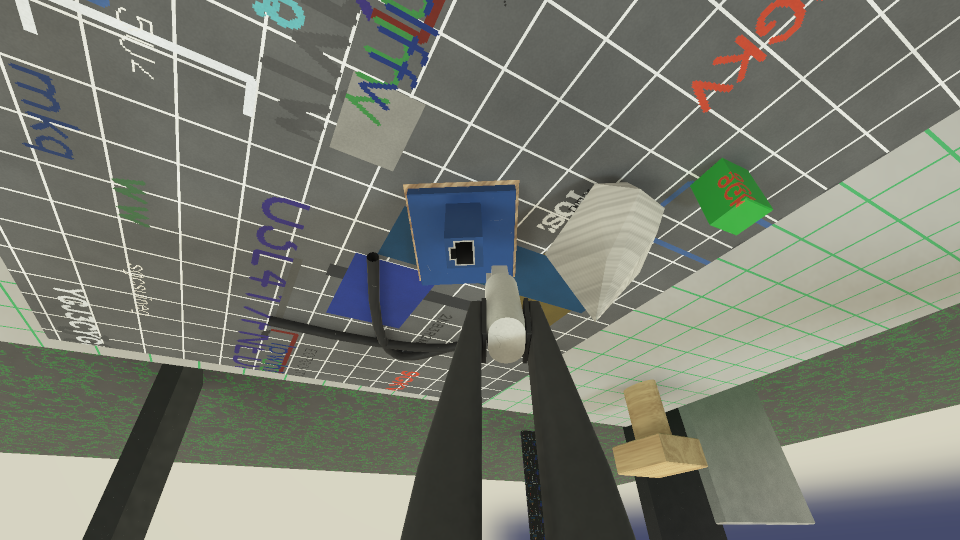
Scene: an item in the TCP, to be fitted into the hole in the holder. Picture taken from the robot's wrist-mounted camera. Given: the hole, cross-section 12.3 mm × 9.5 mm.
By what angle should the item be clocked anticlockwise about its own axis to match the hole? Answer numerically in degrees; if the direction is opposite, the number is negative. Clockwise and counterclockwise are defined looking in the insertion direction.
1
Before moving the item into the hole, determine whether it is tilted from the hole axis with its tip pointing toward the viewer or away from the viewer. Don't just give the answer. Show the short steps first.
If it were straight, the item would be seen about 43° from end-on
It's seen about 24° from end-on
Its tail end leans 43 - 24 = 19° toward the viewer, so its tip points away from the viewer
Answer: Away
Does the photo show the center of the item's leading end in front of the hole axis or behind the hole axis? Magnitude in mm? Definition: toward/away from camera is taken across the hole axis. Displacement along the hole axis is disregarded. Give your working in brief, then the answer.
Tip at (499,278), hole at (464,253)
Gap along the axis ≈ 8.7 mm
Pushed straight in, it lands at (497,264)
Its miss has a component of 13.1 px away from the viewer
Scale that way ≈ 1.74 px/mm
Offset = 13.1 / 1.74 = 7.5 mm
Answer: Behind, 7.5 mm
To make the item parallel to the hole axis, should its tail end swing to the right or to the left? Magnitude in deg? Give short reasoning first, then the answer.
Tip at (499,278)
30 mm back along its center line: (503,311)
If it were straight, that would be at (504,333)
The difference has a component of 0.9 px to the left
At about 2.74 px/mm, that's 0.9 / 2.74 = 0.3 mm
Its tail end leans asin(0.3 / 30) = 1° that way, so its tip points to the right
Answer: Right, 1 deg
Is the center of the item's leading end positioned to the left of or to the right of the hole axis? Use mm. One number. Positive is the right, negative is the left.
14.3
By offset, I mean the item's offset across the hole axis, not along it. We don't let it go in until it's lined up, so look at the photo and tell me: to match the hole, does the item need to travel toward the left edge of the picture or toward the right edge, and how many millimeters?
Toward the left edge, 14.3 mm
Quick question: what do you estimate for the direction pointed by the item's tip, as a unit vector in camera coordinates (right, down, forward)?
[-0.01, -0.38, 0.92]
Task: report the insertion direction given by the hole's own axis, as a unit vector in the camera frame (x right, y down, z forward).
[-0.03, -0.67, 0.74]
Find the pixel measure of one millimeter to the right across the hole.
2.3
